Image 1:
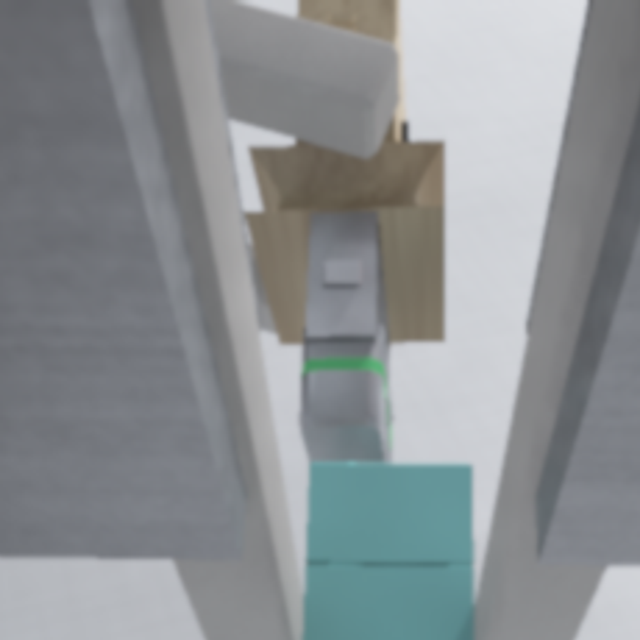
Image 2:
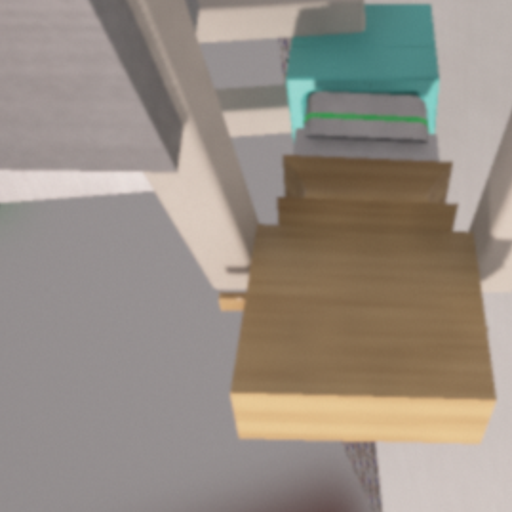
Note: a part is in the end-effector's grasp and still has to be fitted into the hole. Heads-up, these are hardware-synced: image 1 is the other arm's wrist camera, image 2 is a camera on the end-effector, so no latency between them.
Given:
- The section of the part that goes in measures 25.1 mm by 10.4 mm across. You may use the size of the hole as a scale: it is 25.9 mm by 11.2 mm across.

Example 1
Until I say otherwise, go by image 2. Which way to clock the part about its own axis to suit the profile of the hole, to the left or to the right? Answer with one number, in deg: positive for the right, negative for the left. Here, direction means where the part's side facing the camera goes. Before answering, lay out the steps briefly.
Across its tip, its midline runs from [309, 110] to [421, 115]
Matched to the hole, that would run from [310, 113] to [422, 113]
So it's rolled about 3° to the right
Answer: -3
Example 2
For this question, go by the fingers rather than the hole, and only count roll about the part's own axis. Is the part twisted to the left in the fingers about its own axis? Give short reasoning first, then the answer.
Across its tip, its midline runs from [309, 110] to [421, 115]
Square in the fingers, that would run from [310, 112] to [422, 114]
So it's rolled about 2° to the right
Answer: No
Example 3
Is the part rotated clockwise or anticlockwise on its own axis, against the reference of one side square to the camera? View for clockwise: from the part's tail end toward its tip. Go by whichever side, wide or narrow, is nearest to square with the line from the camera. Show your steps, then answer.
Across its tip, its midline runs from [309, 110] to [421, 115]
Square to the camera, that would run from [310, 112] to [422, 114]
So it's rolled about 2° clockwise
Answer: Clockwise
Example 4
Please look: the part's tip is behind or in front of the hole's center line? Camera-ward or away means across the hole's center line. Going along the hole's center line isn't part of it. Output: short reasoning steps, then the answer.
Image 2: tip at [366, 113], hole at [363, 113]
Image 1: tip at [348, 472], hole at [390, 522]
Let g be the gap along the axis, d the offset away from image 2's camera, and s the offset to the right in image 2
s ≈ 0.6 mm
In image 2 it looks 0.0 mm out along the axis: 0.6 g + 0.8 d = 0.0
In image 1 it looks 6.6 mm out along the axis: 0.91 g + 0.01 d - 0.41 s = 6.6
Solving: g = 7.6 mm, d = -5.7 mm
Answer: In front
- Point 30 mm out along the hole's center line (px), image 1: [393, 323]
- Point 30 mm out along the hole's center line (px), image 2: [361, 206]
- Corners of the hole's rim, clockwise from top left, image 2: [304, 92], [421, 92], [419, 133], [307, 133]
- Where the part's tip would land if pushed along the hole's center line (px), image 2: [366, 92]
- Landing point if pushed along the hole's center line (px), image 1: [347, 524]
